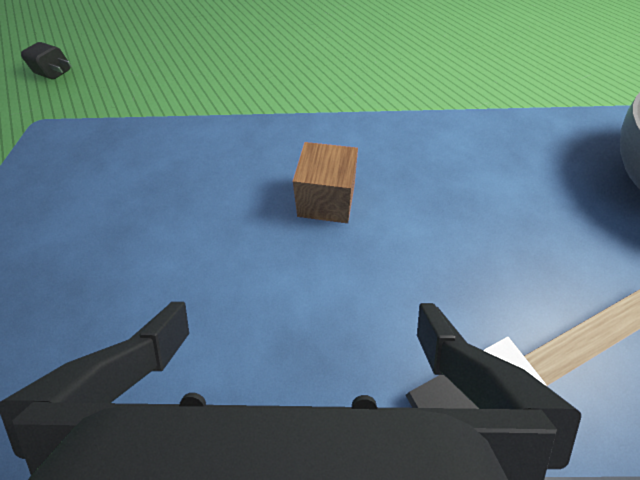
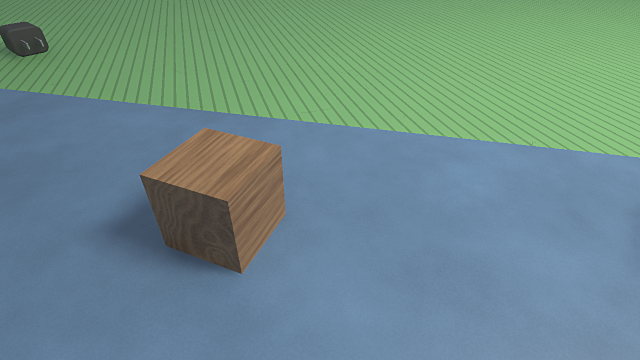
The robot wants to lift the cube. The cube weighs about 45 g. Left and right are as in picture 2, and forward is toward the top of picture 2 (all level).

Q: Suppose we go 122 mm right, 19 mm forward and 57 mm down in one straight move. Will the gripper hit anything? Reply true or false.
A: false
